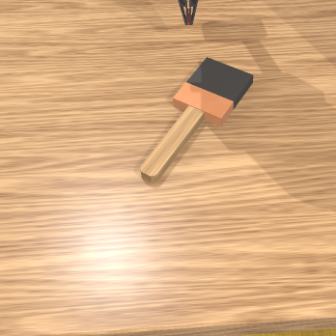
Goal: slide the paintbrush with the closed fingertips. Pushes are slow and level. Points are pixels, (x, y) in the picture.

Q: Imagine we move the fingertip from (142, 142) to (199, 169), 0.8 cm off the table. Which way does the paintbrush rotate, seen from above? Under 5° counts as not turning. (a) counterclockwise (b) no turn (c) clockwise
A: a
